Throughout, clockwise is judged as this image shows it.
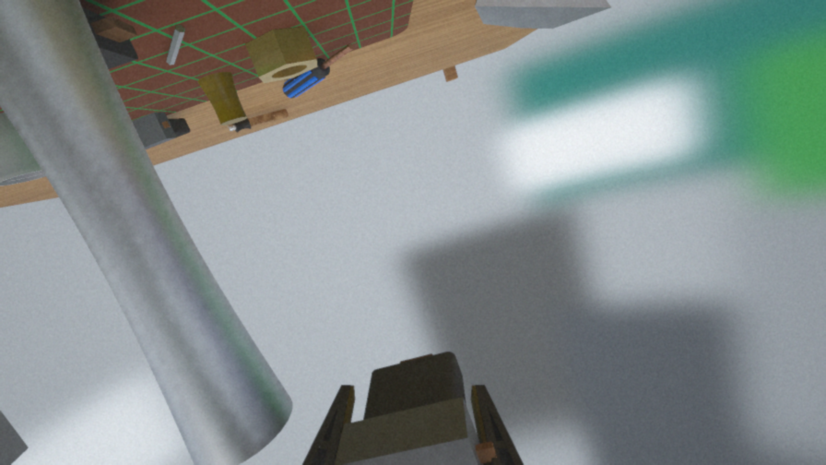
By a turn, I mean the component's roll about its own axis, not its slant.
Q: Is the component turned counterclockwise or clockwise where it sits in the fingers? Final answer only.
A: Counterclockwise
